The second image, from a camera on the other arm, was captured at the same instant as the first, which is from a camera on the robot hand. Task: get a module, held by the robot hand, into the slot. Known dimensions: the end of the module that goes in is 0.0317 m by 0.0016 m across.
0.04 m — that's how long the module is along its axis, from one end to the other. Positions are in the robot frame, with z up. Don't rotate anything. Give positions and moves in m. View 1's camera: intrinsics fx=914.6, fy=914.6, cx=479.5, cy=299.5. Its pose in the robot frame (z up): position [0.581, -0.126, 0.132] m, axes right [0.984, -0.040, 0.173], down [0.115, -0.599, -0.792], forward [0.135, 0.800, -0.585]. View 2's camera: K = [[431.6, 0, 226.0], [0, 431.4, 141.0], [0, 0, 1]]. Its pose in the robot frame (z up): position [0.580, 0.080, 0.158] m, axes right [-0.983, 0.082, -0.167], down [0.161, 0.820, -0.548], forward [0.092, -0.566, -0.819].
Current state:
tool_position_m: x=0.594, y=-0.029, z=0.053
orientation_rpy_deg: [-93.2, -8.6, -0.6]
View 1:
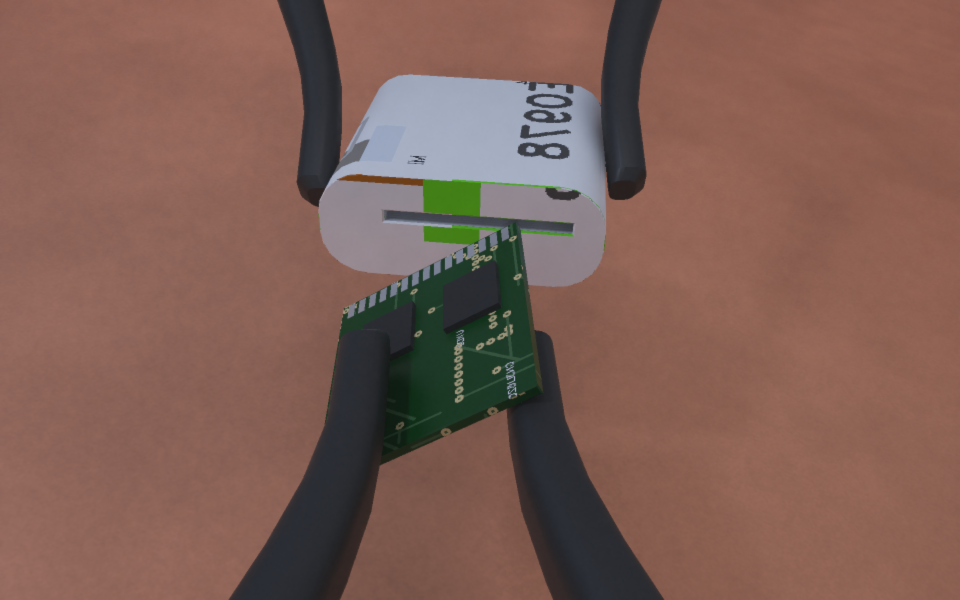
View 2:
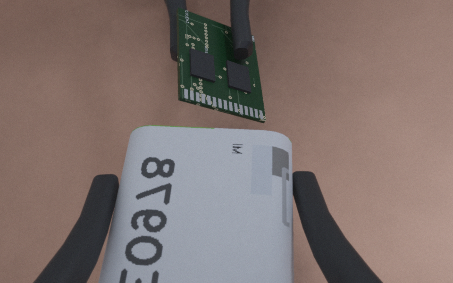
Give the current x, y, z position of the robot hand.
x=0.594, y=-0.029, z=0.053
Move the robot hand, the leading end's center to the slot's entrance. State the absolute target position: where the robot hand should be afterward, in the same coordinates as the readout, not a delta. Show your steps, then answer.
Now at x=0.594, y=-0.029, z=0.053
Move by x=0.008, y=0.012, z=0.002
x: 0.594 + 0.008 = 0.602
y: -0.029 + 0.012 = -0.017
z: 0.053 + 0.002 = 0.055
Final answer: x=0.602, y=-0.017, z=0.055
